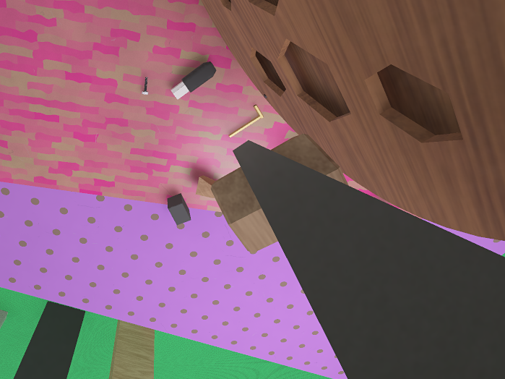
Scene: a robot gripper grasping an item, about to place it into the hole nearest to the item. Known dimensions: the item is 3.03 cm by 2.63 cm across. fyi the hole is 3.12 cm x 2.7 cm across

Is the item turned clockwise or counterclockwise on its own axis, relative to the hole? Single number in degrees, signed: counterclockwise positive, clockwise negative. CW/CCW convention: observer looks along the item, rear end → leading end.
0
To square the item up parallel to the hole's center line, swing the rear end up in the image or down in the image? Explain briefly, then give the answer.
Leading end at (323, 165)
30 mm back along its center line: (246, 205)
If it were straight, that would be at (248, 208)
The difference has a component of 3.5 px up in the image
At about 2.89 px/mm, that's 3.5 / 2.89 = 1.2 mm
Its rear end leans asin(1.2 / 30) = 2° that way, so its leading end points down in the image
=> down
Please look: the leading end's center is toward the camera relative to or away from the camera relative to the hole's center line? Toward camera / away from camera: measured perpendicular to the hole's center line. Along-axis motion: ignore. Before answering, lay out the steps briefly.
Leading end at (323, 165), hole at (407, 105)
Gap along the axis ≈ 29.1 mm
Pushed straight in, it lands at (408, 116)
Its miss has a component of 7.3 px away from the camera
Scale that way ≈ 1.95 px/mm
Offset = 7.3 / 1.95 = 3.7 mm
=> away
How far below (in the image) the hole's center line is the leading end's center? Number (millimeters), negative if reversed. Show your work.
Leading end at (323, 165), hole at (407, 105)
Gap along the axis ≈ 29.1 mm
Pushed straight in, it lands at (408, 116)
Its miss has a component of 10.6 px down in the image
Scale that way ≈ 3.56 px/mm
Offset = 10.6 / 3.56 = 3.0 mm
=> 3.0
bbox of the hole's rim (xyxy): [366, 66, 461, 142]
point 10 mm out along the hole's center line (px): (375, 124)
